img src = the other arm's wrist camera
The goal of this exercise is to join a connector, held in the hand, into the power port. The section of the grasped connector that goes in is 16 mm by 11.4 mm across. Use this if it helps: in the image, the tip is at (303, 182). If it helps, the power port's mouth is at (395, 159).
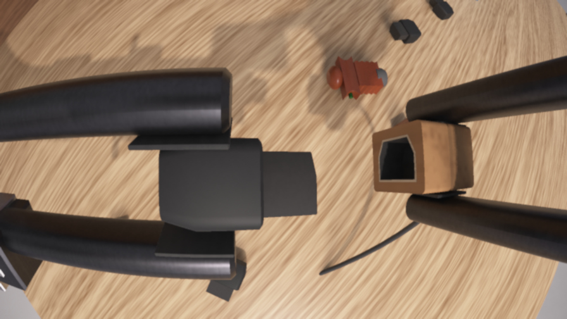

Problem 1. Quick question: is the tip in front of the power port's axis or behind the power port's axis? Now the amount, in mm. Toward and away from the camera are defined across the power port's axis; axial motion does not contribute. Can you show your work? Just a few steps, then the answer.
Tip at (303, 182), power port at (395, 159)
Gap along the axis ≈ 31.5 mm
Pushed straight in, it lands at (416, 177)
Its miss has a component of 20.5 px toward the viewer
Scale that way ≈ 2.33 px/mm
Offset = 20.5 / 2.33 = 8.8 mm
=> In front, 8.8 mm
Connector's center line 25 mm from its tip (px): (178, 183)
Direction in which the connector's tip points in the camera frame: [0.97, 0.00, 0.25]
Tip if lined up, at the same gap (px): (291, 159)
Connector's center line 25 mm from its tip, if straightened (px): (178, 183)
